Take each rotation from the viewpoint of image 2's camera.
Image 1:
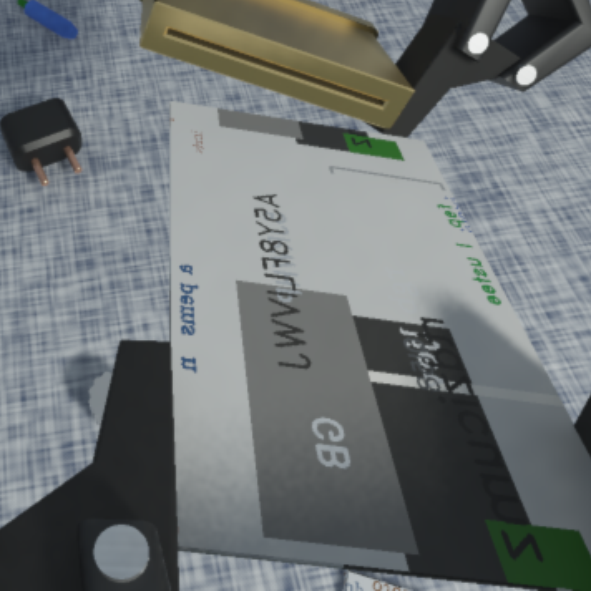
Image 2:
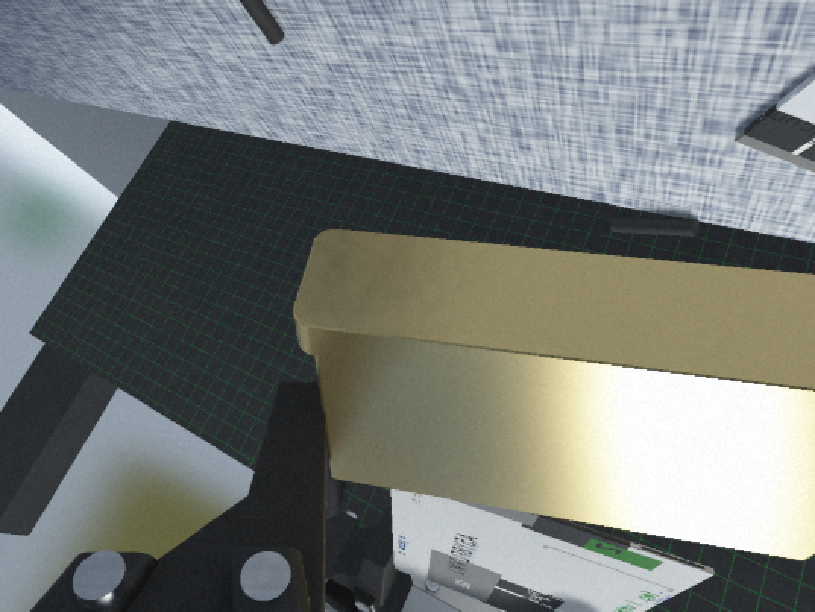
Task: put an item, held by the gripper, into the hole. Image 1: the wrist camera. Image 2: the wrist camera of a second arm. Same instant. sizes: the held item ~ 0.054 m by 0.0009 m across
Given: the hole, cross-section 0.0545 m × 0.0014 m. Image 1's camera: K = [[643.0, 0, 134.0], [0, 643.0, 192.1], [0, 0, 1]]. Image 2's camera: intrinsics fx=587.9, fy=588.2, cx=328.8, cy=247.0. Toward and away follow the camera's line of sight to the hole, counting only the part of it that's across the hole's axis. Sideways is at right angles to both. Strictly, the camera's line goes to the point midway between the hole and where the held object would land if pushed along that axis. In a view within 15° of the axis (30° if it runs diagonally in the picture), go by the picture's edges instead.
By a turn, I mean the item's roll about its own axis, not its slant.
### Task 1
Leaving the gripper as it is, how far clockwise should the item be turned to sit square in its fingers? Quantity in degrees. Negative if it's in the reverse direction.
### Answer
8

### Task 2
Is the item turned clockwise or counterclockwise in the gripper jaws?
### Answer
counterclockwise

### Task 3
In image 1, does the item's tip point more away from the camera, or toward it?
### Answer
away
